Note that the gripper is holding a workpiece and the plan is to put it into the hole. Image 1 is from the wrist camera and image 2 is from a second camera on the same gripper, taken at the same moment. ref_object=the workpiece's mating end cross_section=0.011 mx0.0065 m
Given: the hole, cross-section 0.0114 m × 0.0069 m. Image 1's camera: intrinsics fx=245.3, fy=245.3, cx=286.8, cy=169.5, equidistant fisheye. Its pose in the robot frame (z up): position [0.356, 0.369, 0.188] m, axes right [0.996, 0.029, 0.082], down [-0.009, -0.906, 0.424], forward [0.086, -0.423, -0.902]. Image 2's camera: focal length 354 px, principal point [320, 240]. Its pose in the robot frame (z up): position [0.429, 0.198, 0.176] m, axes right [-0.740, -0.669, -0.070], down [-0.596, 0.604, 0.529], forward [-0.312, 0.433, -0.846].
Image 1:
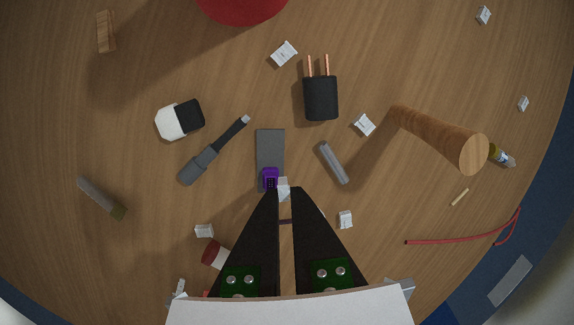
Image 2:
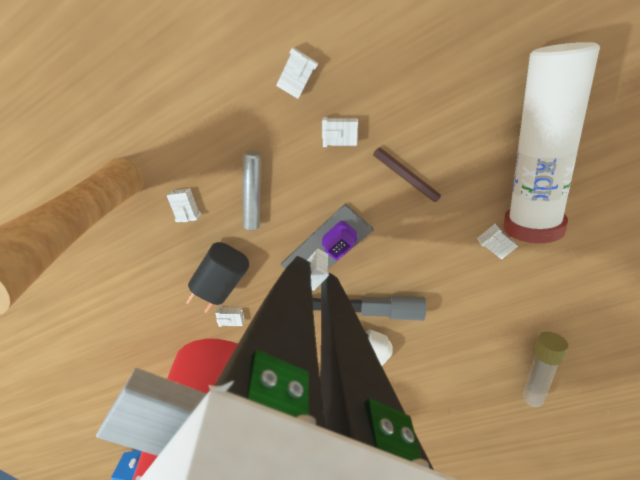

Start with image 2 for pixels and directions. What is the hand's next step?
Swing the workpiece's tail end 4.5° towards the camera, pivoting on its leading end. Roll it 7.8° clockwise, as seen from its tail end. Shift the workpiece 11 mm right and 1 mm away from the camera. Then slide it straight in.
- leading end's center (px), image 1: [283, 183]
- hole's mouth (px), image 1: [270, 184]
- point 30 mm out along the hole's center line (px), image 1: [271, 204]
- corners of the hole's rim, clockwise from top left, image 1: [266, 177], [275, 177], [275, 190], [266, 190]
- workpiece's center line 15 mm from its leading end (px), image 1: [283, 192]
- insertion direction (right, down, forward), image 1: [-0.08, -0.42, 0.90]
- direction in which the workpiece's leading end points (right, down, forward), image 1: [-0.01, -0.38, 0.92]
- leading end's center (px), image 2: [316, 257]
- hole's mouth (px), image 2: [339, 248]
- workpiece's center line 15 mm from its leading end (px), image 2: [315, 277]
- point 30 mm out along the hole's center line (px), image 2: [337, 284]
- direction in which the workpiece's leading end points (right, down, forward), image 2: [0.05, -0.60, 0.80]
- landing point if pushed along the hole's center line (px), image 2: [318, 246]
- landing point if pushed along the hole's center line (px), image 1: [282, 176]
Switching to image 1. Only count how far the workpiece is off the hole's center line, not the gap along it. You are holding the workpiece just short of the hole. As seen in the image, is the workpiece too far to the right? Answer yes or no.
Yes
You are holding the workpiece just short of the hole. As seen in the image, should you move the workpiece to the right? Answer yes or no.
No
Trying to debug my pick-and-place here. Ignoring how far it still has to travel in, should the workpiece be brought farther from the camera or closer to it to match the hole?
Farther
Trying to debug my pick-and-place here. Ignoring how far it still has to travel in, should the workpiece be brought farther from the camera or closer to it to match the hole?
Farther
